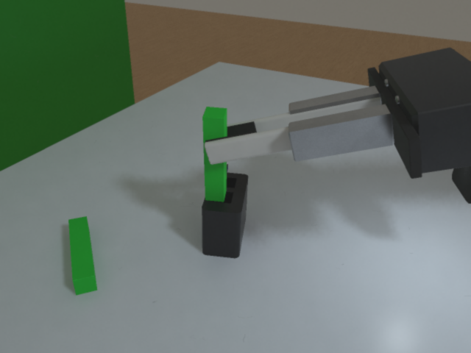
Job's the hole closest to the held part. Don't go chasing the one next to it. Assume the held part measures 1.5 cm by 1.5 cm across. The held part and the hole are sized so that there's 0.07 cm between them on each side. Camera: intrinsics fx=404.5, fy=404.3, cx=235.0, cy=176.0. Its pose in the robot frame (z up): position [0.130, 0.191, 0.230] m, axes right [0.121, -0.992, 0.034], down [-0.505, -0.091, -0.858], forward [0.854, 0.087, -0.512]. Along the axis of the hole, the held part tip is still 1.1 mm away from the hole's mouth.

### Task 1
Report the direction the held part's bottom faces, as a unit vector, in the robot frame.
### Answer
[0.12, 0.00, -0.99]
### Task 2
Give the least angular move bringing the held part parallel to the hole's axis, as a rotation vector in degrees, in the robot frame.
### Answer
[0, 7, 0]
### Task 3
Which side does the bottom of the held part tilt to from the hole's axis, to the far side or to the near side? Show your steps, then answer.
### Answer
If it were straight, the held part would be seen about 56° from end-on
It's seen about 49° from end-on
Its rear end leans 56 - 49 = 7° to the near side, so its bottom points to the far side
Answer: Far side
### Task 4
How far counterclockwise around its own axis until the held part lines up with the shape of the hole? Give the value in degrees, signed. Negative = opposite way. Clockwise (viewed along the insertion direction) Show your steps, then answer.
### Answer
Across its bottom, its midline runs from (206, 194) to (225, 196)
Matched to the hole, that would run from (206, 194) to (225, 196)
So it's rolled about 0°
Answer: 0
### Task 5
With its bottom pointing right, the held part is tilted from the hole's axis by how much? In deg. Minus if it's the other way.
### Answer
1
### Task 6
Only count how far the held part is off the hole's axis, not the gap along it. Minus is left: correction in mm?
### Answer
5.3 mm
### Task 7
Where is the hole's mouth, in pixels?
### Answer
(222, 196)
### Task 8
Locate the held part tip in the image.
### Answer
(215, 195)
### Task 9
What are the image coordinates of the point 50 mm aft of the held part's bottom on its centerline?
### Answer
(215, 144)
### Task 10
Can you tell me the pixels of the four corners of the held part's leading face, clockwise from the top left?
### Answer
(208, 188), (226, 190), (223, 202), (205, 200)
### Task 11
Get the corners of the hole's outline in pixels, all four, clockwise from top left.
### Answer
(214, 190), (233, 192), (231, 203), (210, 201)
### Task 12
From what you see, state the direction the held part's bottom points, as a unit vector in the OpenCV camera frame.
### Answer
[-0.02, 0.79, 0.62]
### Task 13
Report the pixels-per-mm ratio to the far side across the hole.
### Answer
0.7
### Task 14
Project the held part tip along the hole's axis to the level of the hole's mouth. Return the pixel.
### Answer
(215, 196)
